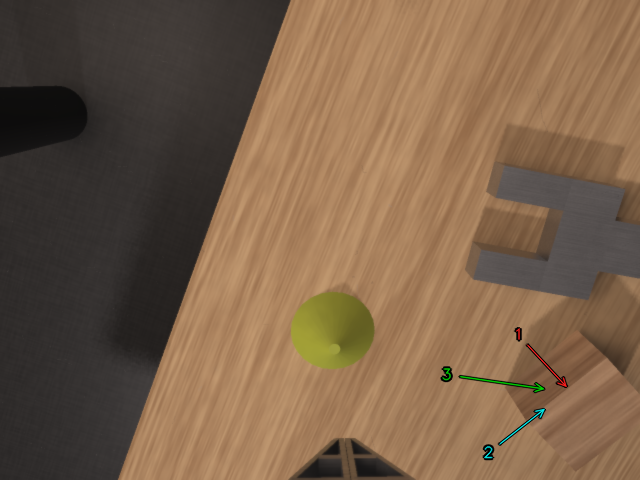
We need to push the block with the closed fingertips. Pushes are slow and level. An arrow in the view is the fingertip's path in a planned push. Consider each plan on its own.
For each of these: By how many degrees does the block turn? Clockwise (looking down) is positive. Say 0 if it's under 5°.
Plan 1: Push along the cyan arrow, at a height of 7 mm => 0
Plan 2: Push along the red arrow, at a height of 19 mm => 0
